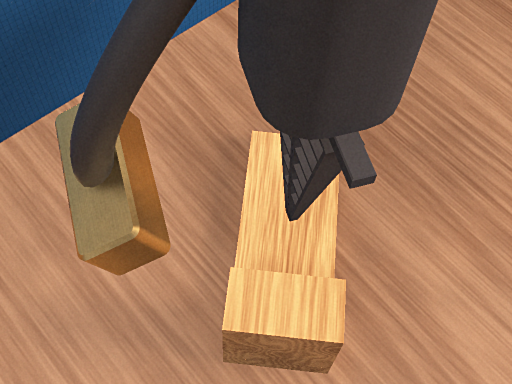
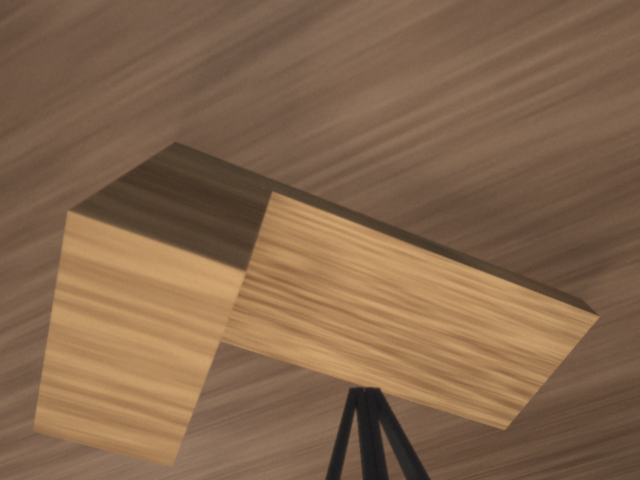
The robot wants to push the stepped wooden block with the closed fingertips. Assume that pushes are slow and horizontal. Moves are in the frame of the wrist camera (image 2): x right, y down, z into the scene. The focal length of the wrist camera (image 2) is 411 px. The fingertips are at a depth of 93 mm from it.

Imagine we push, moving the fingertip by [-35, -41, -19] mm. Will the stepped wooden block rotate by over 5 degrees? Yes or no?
Yes
